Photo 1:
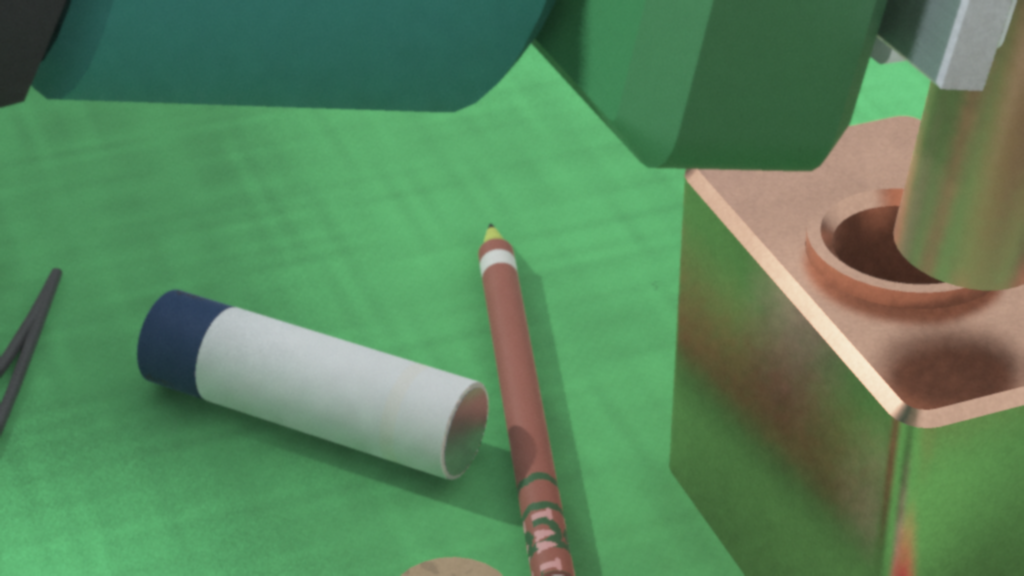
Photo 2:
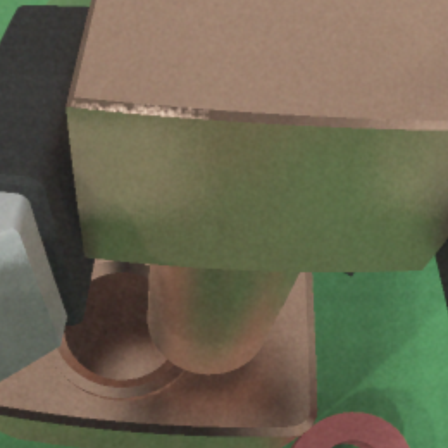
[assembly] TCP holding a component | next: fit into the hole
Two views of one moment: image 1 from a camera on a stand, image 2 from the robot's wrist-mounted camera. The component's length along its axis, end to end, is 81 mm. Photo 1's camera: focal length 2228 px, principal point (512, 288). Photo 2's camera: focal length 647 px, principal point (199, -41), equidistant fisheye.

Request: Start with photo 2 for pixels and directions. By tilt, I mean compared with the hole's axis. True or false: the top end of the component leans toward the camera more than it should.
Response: False

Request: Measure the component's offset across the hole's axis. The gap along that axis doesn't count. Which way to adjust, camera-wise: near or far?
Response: Far.

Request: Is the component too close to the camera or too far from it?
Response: Too close

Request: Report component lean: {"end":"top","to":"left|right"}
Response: {"end":"top","to":"right"}

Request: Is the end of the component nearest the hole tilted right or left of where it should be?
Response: left

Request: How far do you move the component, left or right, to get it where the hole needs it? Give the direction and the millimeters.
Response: 16 mm left

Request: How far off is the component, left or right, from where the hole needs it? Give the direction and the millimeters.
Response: 16 mm right

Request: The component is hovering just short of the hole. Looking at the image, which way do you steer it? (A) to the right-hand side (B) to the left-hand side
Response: B
